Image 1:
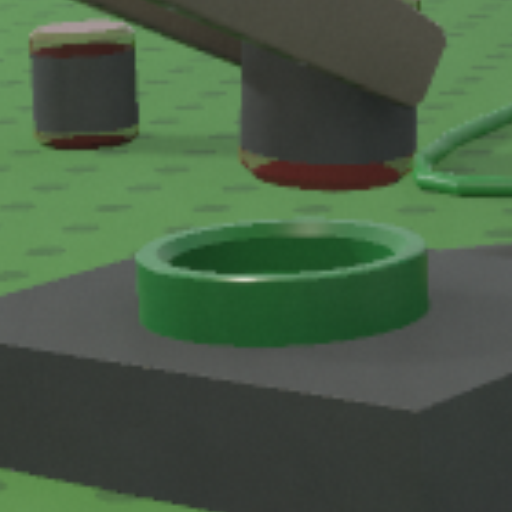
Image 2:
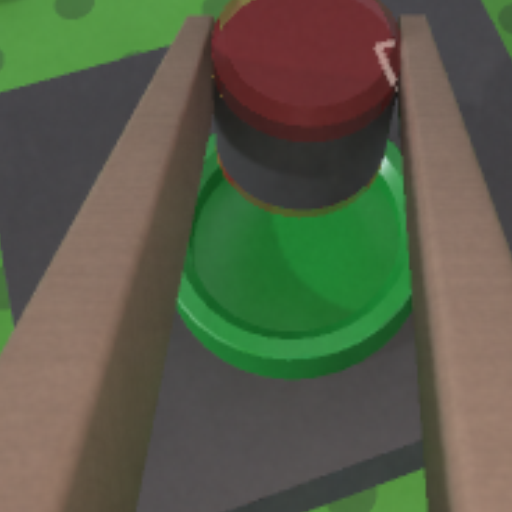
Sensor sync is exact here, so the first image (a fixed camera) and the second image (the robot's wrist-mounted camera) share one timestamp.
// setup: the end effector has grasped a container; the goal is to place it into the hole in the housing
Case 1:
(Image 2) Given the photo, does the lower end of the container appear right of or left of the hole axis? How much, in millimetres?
Right, 2.0 mm
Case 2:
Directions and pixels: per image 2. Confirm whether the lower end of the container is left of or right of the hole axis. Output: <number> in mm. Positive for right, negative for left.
2.0
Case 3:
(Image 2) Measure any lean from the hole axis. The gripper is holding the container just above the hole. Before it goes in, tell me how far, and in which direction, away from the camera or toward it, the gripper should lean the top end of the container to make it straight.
2 degrees, toward the camera
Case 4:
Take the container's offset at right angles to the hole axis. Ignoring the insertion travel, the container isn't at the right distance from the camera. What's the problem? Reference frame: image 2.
It's too far from the camera.
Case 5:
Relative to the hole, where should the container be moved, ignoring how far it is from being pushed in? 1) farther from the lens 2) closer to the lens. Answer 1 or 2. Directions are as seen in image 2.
2
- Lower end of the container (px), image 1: [327, 174]
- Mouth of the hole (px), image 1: [280, 247]
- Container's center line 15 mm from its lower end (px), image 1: [329, 83]
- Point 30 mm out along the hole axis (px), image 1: [272, 64]
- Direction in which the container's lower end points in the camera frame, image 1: [-0.01, 0.98, 0.17]
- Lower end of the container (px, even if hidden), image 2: [300, 146]
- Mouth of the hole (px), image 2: [294, 222]
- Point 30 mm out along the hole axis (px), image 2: [286, 137]
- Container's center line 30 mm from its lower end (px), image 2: [308, 43]
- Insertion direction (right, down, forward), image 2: [0.00, 0.59, 0.80]
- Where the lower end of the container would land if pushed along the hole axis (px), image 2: [302, 176]
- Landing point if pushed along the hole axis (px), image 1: [330, 240]
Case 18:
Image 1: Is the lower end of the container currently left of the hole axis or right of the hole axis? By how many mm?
Right, 8.0 mm
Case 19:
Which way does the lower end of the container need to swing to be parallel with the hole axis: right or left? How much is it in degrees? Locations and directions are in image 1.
Right, 4 degrees
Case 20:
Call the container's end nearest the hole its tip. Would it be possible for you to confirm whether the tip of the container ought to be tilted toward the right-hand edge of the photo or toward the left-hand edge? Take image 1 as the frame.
It ought to be tilted toward the right-hand edge.
